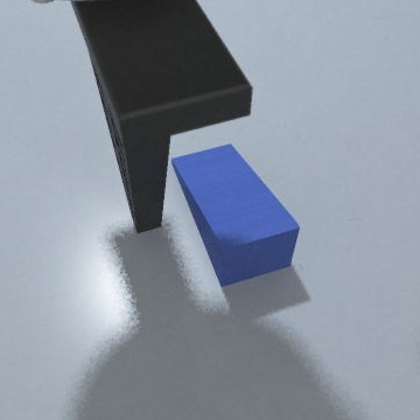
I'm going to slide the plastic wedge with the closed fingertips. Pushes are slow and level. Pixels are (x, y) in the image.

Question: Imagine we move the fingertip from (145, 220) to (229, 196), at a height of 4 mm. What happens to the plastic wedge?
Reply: It slides, and turns clockwise by about 25° (seen from above).

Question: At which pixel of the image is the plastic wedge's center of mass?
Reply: (234, 213)

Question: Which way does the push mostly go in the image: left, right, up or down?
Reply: right
